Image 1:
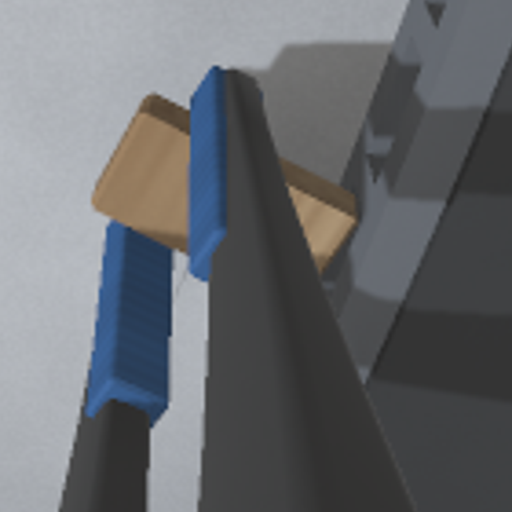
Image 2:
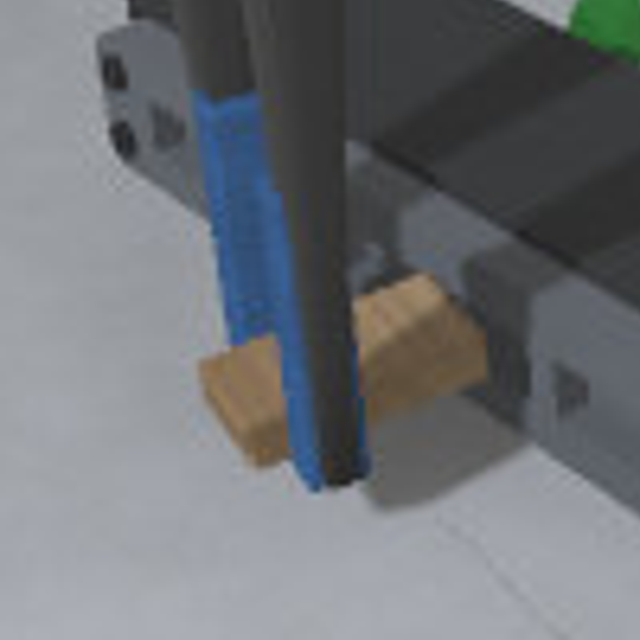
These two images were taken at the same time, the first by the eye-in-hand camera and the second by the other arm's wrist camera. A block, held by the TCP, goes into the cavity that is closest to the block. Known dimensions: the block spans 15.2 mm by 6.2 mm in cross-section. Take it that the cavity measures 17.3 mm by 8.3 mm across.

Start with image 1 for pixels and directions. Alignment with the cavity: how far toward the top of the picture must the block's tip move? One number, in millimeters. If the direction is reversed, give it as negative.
0.3
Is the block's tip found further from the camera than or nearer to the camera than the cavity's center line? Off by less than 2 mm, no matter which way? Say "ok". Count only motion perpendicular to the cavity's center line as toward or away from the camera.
nearer
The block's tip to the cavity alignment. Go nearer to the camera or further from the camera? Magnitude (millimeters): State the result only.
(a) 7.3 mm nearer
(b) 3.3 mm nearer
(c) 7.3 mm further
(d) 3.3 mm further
d
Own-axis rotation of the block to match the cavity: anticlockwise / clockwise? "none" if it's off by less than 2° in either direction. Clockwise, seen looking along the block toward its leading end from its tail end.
none
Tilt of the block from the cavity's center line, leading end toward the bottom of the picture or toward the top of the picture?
down
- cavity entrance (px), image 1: (336, 253)
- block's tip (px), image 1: (329, 253)
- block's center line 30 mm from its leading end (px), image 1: (118, 148)
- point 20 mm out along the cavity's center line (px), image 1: (188, 220)
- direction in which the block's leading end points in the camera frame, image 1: [0.89, 0.45, 0.12]
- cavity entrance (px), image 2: (483, 342)
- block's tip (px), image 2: (462, 321)
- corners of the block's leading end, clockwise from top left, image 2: (434, 278), (485, 333), (491, 366), (440, 310)
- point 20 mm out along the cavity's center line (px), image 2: (343, 407)
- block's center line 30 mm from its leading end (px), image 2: (224, 417)
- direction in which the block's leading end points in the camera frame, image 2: [0.87, -0.37, 0.32]
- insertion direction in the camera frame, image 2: [0.76, -0.39, 0.53]
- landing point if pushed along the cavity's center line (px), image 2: (474, 316)
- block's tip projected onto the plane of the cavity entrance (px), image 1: (343, 256)
